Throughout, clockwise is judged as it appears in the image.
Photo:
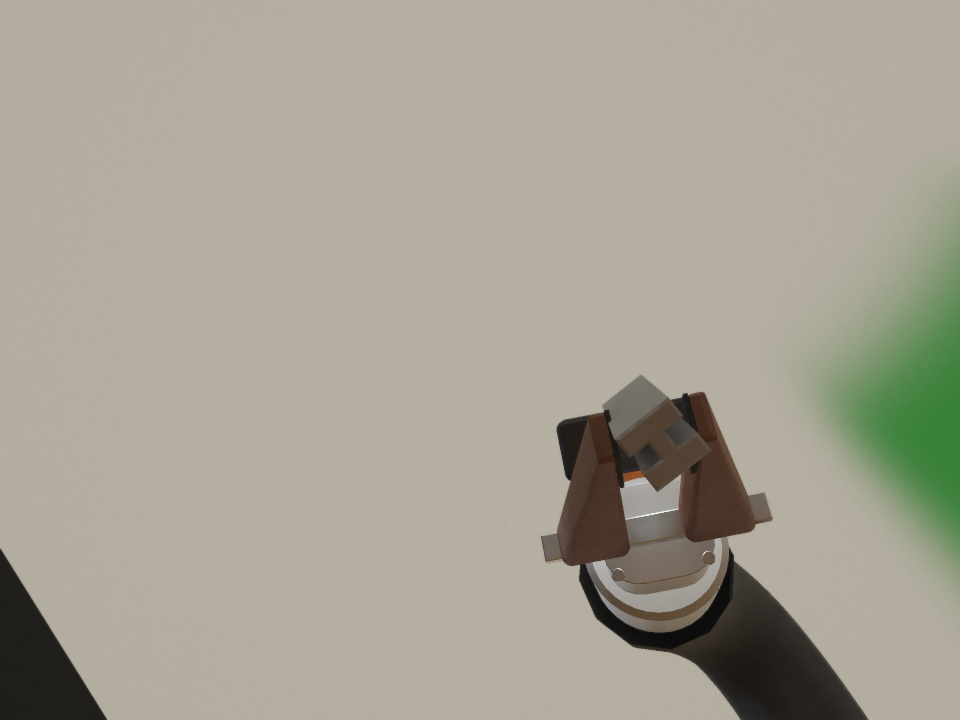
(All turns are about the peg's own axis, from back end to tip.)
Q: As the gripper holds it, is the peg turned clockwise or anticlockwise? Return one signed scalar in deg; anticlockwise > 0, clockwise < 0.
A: 26

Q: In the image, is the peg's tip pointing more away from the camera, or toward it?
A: Toward

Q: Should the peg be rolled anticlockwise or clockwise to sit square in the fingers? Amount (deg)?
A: 26 degrees clockwise
